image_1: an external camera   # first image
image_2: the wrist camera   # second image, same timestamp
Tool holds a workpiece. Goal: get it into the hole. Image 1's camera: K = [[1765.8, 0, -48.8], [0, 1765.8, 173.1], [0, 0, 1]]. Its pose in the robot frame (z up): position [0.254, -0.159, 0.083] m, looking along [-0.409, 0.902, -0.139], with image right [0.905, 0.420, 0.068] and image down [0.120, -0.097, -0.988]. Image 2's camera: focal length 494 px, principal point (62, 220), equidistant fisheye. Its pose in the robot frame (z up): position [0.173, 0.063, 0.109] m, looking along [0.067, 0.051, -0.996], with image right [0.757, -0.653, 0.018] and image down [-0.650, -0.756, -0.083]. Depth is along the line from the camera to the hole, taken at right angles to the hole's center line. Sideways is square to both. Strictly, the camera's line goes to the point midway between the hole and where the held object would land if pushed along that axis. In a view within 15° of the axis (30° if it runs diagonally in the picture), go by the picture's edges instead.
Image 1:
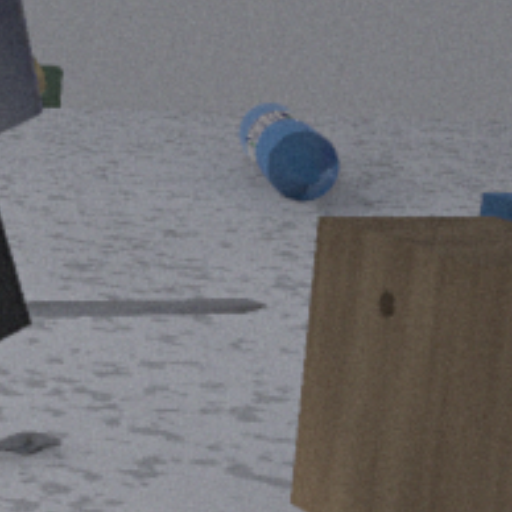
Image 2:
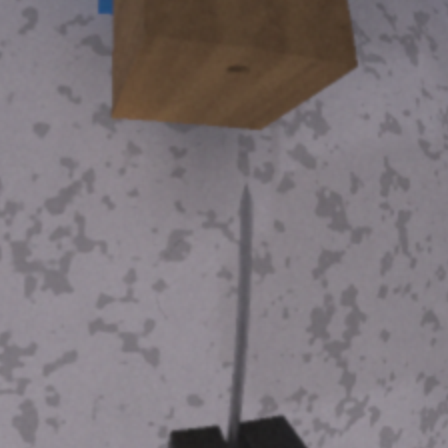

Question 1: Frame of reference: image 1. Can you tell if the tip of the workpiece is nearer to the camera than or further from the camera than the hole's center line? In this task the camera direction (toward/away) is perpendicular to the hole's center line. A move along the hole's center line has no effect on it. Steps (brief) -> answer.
Image 1: tip at (265, 305), hole at (385, 304)
Image 2: tip at (246, 182), hole at (237, 70)
Let g be the gap along the axis, d the offset away from image 1's camera, and s the offset downward in image 1
s ≈ -0.2 mm
In image 1 it looks 14.3 mm out along the axis: 0.81 g + 0.59 d = 14.3
In image 2 it looks 0.7 mm across the axis (right is positive): -0.99 d - 0.14 s = 0.7
Solving: g = 18.1 mm, d = -0.7 mm
So: Nearer
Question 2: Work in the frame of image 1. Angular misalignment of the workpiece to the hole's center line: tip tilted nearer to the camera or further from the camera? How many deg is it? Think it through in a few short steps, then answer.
Tip at (265, 305)
20 mm back along its center line: (121, 308)
If it were straight, that would be at (121, 308)
The difference has a component of 0.0 px nearer to the camera
At about 3.9 px/mm, that's 0.0 / 3.9 = 0.0 mm
Its back end leans asin(0.0 / 20) = 0° that way
So: 0 degrees
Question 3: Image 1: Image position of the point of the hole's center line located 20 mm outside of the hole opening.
(250, 307)
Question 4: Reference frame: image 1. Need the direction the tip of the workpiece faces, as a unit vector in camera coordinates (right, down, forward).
[0.93, 0.01, 0.38]
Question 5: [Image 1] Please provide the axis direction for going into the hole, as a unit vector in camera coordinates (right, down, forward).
[0.93, 0.01, 0.38]
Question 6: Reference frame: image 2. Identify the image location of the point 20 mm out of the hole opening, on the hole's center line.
(241, 194)
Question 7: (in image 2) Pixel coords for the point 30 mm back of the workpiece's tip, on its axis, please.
(238, 382)
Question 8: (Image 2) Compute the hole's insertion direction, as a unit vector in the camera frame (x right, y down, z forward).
[0.04, -1.00, 0.08]
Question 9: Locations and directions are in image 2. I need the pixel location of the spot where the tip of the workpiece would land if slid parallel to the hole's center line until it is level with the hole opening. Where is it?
(242, 70)
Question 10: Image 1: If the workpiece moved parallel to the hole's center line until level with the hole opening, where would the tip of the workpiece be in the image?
(388, 303)
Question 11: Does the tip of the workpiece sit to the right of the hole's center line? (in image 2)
Yes
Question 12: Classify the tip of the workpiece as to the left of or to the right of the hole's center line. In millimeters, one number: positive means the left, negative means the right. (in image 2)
-0.7
